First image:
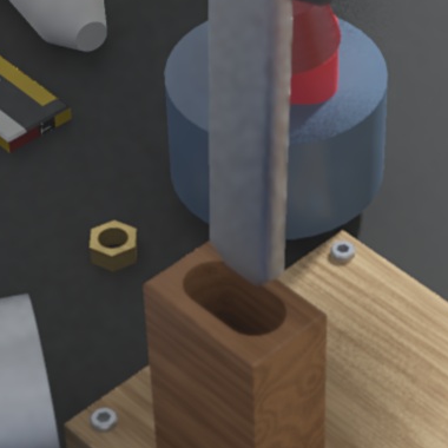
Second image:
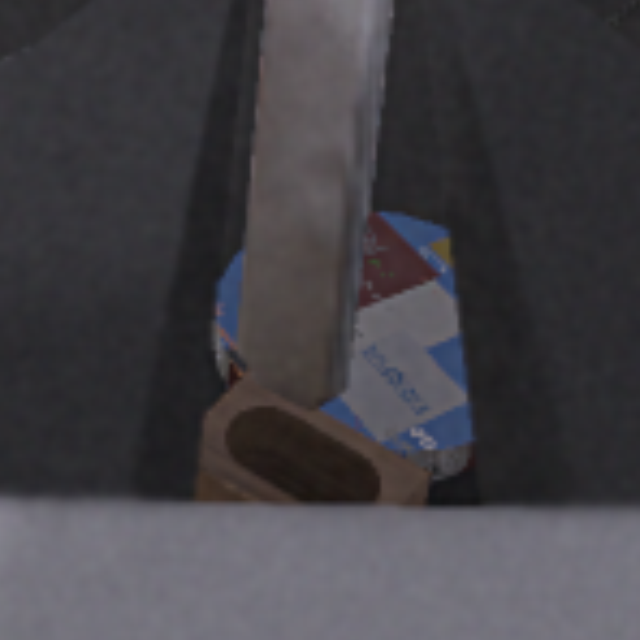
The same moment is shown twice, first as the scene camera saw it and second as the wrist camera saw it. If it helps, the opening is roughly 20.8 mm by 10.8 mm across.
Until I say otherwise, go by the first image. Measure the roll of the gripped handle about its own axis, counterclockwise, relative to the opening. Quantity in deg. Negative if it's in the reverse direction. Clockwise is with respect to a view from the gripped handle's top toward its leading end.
+1
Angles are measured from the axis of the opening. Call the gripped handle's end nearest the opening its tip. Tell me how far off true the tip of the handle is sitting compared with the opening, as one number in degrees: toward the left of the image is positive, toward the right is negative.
2°
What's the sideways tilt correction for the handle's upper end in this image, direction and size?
Left, 2°
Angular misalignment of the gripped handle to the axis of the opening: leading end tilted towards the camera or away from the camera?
Away
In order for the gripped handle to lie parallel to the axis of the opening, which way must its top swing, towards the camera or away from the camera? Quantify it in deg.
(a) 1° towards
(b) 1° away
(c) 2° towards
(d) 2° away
d
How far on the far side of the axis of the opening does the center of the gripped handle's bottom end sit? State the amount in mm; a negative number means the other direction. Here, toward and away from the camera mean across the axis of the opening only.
-2
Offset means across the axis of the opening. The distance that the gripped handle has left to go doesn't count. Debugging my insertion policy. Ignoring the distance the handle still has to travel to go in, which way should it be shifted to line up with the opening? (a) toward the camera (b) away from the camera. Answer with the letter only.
b
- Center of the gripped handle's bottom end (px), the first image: x=246, y=269
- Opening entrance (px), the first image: x=234, y=297
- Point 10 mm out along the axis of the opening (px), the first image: x=232, y=256
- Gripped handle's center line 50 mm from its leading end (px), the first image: x=249, y=36
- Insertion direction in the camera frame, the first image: [-0.05, 0.73, 0.69]
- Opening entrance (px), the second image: x=302, y=459
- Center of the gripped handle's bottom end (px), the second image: x=288, y=390
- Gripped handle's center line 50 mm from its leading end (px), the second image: x=325, y=32
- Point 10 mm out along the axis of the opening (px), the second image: x=312, y=397
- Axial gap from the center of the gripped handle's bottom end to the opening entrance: 9 mm
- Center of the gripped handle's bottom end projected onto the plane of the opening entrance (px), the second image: x=280, y=446
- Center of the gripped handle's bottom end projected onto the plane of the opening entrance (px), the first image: x=247, y=307
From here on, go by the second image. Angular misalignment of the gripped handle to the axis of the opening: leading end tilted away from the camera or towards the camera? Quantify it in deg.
Towards, 1°
